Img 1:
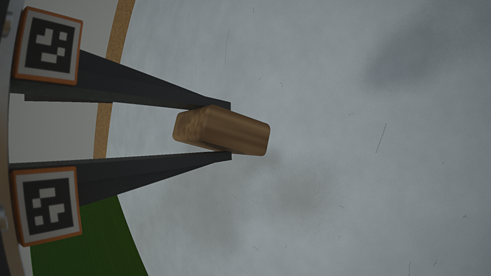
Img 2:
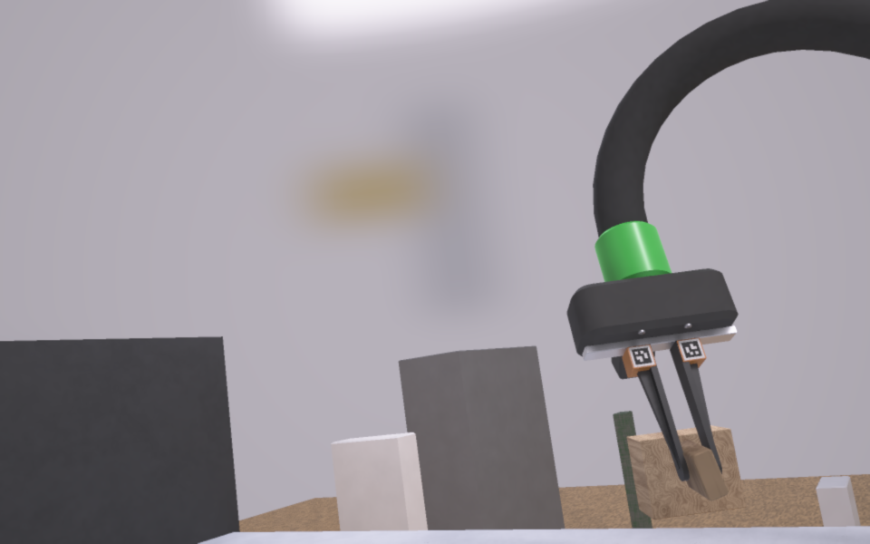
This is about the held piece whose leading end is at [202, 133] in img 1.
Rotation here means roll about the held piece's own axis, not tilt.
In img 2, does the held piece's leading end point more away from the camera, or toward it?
Toward

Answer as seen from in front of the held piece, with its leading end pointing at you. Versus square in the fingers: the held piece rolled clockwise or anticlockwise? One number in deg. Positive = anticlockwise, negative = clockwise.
15
